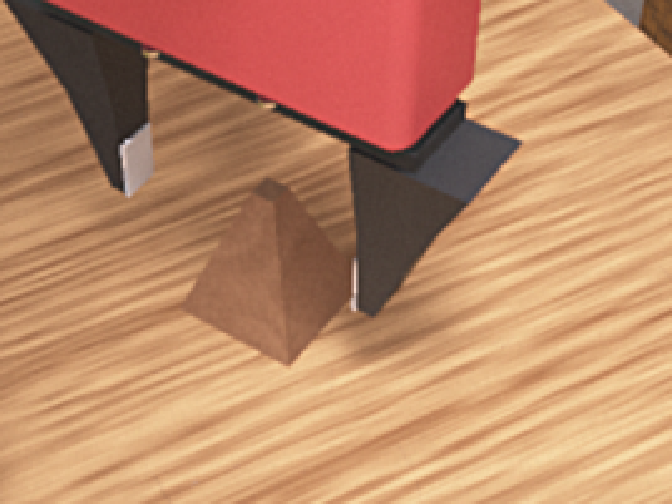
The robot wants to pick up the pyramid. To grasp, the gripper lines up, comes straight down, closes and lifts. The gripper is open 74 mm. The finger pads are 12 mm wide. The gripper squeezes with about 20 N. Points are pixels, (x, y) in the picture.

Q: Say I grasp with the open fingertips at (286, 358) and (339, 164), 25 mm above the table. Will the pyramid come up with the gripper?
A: No
